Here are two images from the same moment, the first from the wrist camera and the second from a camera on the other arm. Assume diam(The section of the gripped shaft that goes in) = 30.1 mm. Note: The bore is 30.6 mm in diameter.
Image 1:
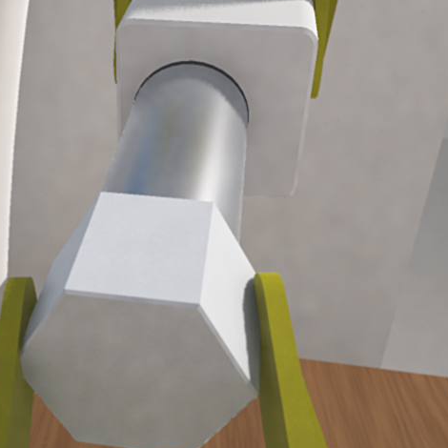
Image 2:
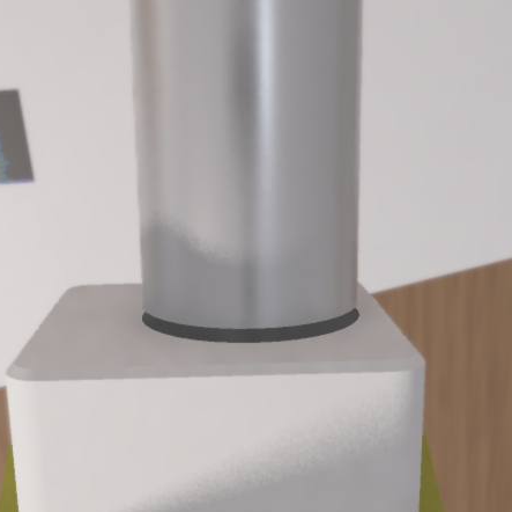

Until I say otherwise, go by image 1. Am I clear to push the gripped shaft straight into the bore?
Yes. It's lined up and straight, so guide it straight in.
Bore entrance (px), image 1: [190, 115]
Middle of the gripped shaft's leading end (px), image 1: [189, 118]
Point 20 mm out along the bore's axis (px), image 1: [181, 152]
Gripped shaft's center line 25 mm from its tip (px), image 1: [178, 166]
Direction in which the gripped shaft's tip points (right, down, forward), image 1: [0.17, -0.55, 0.82]
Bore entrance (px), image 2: [249, 313]
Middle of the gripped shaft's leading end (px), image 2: [249, 301]
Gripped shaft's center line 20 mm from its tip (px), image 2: [247, 156]
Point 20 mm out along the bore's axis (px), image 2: [247, 169]
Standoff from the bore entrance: 1.8 mm
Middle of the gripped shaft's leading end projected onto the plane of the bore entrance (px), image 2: [249, 313]
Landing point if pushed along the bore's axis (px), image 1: [190, 115]
